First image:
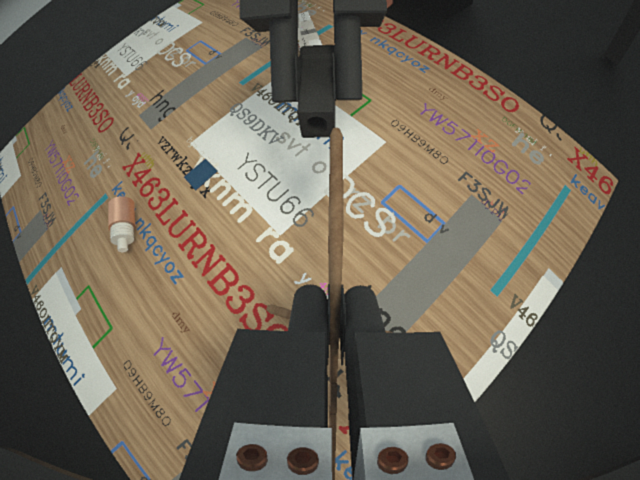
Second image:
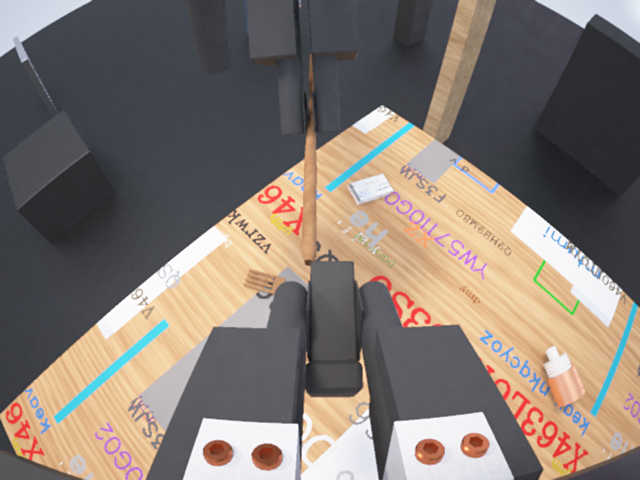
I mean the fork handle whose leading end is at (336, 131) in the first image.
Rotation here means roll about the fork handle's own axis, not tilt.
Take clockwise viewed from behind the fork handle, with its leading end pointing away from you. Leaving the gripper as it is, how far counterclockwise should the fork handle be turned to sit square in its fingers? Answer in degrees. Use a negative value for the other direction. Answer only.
0
